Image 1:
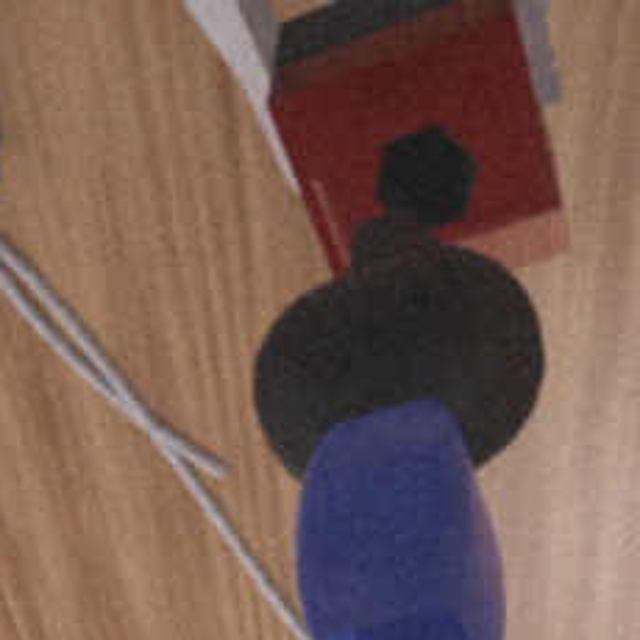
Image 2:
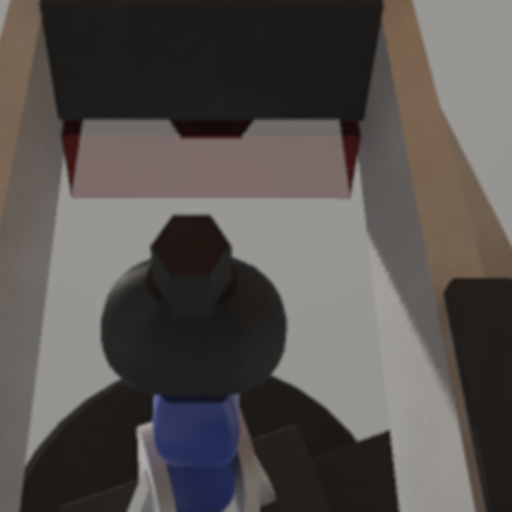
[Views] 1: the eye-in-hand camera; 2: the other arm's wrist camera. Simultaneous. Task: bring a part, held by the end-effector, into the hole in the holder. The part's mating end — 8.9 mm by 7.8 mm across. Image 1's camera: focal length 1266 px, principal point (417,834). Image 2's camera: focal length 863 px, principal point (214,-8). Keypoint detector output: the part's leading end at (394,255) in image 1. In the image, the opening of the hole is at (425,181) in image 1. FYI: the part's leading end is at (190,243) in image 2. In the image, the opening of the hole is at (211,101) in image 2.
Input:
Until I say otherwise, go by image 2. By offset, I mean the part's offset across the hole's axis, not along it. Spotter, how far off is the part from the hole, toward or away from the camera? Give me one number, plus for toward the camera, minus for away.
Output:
+2.7 mm

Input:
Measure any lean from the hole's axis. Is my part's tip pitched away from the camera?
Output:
No.

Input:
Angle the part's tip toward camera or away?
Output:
away
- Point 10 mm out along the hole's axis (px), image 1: (426,227)
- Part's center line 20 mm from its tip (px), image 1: (397,384)
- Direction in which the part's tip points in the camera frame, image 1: [-0.02, -0.78, 0.63]
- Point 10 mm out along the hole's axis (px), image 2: (210,167)
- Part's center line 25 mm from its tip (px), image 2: (194,351)
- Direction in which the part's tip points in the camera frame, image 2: [0.00, -0.75, -0.67]
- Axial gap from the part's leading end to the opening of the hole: 19.6 mm
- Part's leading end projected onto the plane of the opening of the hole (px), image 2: (188,123)
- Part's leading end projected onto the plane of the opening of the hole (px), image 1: (395,160)

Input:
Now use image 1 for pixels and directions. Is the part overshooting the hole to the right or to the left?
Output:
left

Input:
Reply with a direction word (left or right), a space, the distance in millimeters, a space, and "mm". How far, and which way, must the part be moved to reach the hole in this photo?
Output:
right 2.9 mm

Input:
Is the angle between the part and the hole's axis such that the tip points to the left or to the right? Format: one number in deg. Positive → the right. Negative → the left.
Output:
-1
